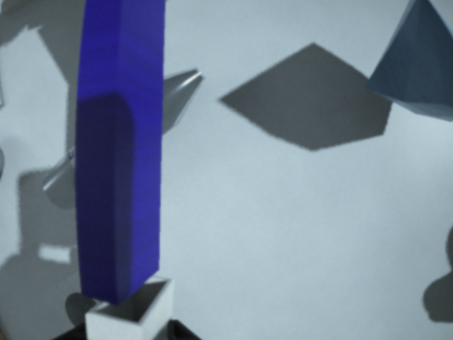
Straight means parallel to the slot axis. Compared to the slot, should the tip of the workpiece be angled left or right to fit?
Left.
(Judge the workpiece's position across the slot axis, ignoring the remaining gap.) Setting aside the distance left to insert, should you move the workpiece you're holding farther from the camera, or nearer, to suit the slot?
Nearer
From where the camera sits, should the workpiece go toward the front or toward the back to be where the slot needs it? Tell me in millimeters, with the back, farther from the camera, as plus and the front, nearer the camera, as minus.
-1 mm
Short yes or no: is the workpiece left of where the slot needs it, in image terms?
Yes
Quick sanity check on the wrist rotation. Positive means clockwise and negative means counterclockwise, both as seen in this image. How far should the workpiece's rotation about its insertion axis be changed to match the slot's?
-6°
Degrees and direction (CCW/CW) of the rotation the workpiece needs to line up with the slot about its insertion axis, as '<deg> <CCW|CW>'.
6 CCW
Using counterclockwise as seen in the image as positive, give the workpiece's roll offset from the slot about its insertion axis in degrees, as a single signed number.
-6
